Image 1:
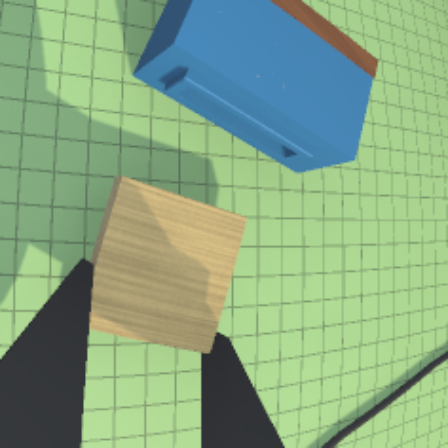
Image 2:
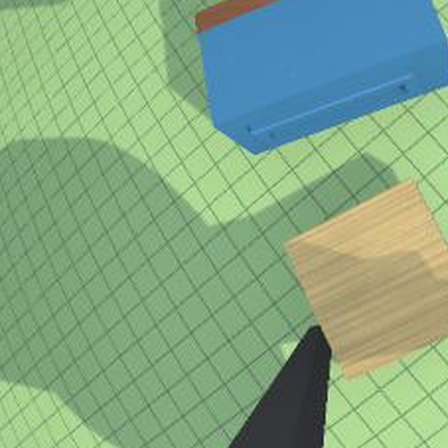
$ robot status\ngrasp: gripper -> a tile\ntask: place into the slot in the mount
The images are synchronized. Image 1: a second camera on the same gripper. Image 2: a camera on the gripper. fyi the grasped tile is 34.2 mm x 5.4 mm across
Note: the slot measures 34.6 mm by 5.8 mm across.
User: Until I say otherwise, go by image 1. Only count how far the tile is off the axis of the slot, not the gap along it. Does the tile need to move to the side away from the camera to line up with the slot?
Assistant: No
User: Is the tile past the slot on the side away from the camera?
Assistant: Yes
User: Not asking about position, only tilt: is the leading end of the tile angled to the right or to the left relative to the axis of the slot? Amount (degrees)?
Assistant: Left, 5.4 degrees
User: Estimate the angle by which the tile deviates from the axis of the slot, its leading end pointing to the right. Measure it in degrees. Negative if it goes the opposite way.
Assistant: -5.4
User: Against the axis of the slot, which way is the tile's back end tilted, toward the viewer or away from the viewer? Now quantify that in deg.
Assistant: Away, 8.5 degrees
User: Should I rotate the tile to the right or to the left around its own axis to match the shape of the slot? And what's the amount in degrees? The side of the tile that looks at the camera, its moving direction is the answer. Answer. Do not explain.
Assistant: Right, 1.0 degrees
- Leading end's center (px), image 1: (183,197)
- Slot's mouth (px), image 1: (240,124)
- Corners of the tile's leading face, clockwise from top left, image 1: (115,176), (122,175), (247,216), (236,216)
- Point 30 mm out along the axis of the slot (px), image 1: (199,235)
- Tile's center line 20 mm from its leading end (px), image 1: (161,277)
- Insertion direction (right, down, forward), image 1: [0.36, -0.86, 0.37]
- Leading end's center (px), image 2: (348,211)
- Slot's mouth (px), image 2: (337,114)
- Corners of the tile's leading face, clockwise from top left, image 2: (282,242), (411,176), (414,179), (290,243)
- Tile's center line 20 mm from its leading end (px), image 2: (385,289)
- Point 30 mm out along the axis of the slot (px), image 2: (371,234)
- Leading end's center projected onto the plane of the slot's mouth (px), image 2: (325,128)
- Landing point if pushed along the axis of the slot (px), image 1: (213,120)
